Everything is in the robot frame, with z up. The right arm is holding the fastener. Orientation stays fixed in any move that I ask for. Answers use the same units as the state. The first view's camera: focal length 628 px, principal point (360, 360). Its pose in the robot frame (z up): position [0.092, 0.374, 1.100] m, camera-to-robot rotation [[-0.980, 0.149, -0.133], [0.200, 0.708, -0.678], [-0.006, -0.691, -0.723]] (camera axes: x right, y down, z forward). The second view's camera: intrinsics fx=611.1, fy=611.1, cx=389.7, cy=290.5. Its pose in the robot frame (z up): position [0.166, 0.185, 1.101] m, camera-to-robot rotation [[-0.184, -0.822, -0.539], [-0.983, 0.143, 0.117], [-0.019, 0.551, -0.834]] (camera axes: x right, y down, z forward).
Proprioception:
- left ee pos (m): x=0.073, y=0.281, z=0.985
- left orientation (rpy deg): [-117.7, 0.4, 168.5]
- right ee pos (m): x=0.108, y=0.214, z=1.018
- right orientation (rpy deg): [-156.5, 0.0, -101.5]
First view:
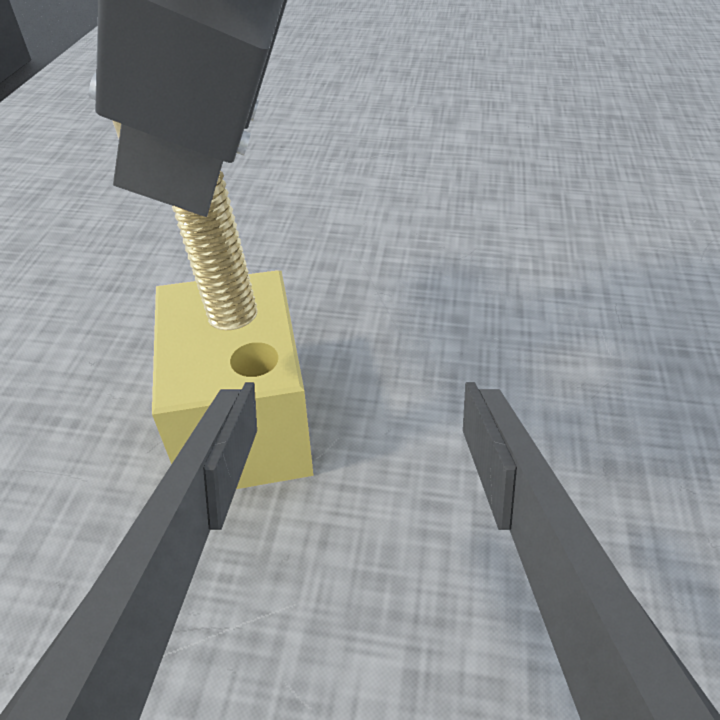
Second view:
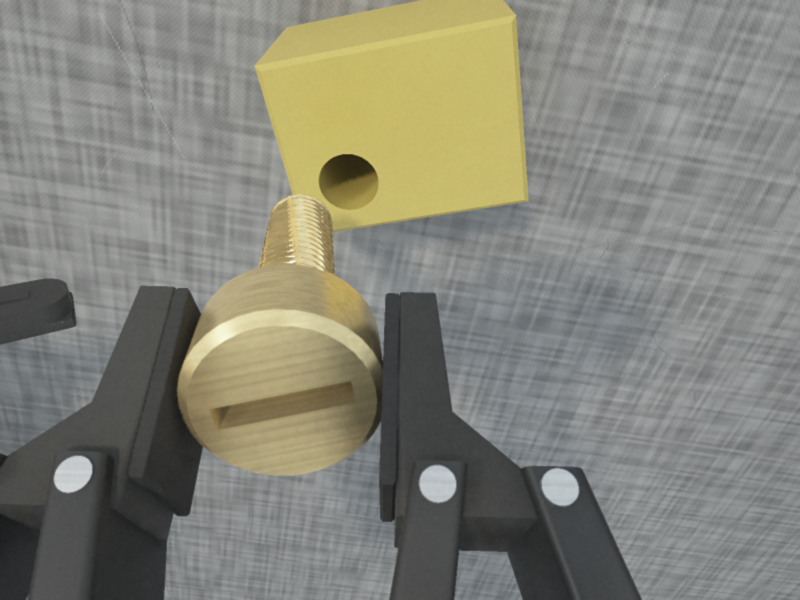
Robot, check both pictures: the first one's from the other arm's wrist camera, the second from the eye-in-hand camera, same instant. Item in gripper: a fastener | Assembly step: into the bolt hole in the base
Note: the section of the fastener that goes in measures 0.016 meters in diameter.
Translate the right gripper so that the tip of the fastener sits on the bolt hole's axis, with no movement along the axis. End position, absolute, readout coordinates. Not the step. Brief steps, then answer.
Now at x=0.108, y=0.214, z=1.018
Move by x=-0.003, y=-0.009, z=0.000
x: 0.108 - 0.003 = 0.105
y: 0.214 - 0.009 = 0.205
z: 1.018 + 0.000 = 1.018
=> x=0.105, y=0.205, z=1.018
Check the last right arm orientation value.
[-156.5, 0.0, -101.5]
